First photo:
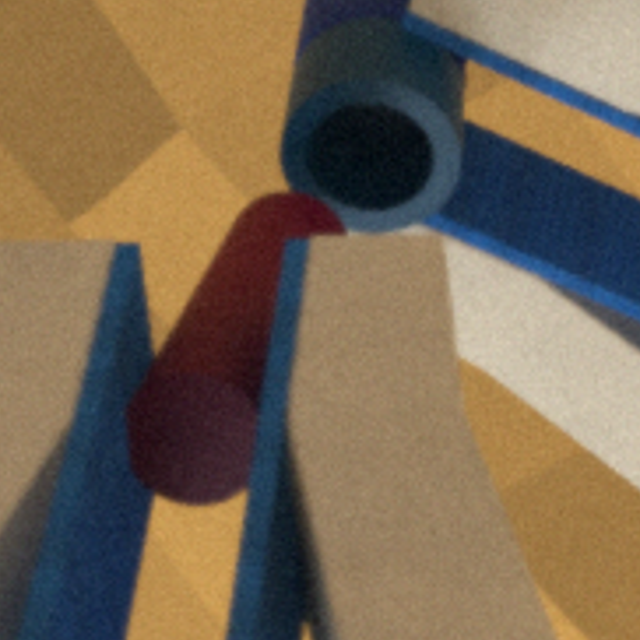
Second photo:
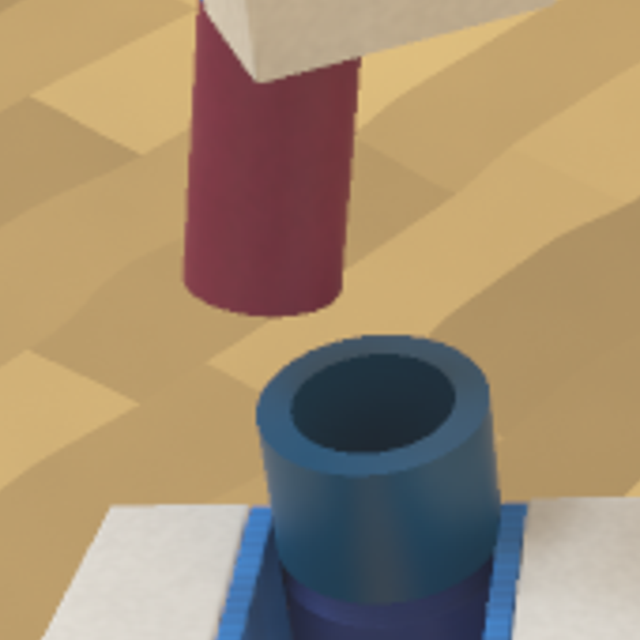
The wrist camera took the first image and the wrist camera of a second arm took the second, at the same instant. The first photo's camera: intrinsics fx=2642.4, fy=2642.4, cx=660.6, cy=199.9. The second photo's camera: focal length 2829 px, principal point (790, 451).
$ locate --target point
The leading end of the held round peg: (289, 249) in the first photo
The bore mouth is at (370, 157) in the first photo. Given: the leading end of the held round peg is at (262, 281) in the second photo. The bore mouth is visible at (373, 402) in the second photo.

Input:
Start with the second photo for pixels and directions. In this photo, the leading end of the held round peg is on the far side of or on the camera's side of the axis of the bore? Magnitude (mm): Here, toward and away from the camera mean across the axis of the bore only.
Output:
far side, 4.8 mm
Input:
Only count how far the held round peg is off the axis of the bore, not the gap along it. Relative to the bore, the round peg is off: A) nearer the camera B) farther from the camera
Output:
B
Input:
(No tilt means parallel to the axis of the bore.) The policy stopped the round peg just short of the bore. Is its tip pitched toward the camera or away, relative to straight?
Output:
Its tip is pitched toward the camera.
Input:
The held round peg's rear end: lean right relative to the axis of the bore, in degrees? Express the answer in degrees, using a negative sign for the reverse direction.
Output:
11
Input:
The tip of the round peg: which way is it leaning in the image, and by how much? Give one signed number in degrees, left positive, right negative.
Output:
11°
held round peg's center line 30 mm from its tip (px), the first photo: (210, 405)
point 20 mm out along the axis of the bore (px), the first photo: (353, 300)
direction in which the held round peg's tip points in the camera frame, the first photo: [0.05, -0.33, 0.94]
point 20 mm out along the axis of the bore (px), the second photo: (336, 124)
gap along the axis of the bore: 6.7 mm
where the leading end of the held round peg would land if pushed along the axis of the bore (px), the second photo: (276, 369)
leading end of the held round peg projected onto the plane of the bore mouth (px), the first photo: (296, 203)
